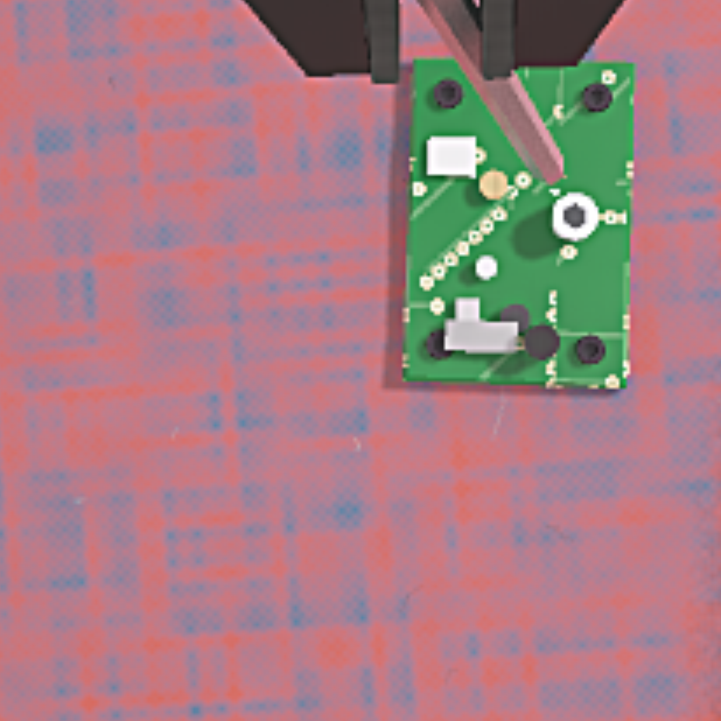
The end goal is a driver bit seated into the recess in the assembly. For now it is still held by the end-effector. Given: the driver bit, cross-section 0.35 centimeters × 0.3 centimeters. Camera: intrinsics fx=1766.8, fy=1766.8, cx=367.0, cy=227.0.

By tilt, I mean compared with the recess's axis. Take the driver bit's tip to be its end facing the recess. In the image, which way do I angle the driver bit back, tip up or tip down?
Tip up
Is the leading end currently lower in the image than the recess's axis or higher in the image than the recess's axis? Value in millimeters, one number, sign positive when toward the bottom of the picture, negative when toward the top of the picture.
0.8
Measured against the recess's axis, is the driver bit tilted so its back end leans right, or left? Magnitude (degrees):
10° left
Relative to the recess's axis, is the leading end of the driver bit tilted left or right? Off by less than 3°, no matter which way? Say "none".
right
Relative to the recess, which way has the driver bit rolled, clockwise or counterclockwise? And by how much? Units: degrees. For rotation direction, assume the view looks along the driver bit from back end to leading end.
Hard to tell from this view: somewhere between 21° clockwise and 13° counterclockwise. A closer look or another angle would help.
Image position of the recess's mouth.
(575, 216)
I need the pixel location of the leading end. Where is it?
(549, 169)
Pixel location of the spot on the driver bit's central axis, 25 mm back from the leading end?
(508, 102)
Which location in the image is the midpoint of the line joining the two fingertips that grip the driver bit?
(439, 19)
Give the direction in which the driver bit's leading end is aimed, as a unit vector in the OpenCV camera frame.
[0.24, 0.19, 0.95]
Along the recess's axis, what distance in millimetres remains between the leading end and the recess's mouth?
Can't tell exactly when looking along the axis: roughly 73 to 100 mm. A look from the side would help.
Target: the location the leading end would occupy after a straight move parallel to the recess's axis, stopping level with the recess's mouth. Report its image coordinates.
(528, 221)
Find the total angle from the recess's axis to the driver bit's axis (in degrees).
13
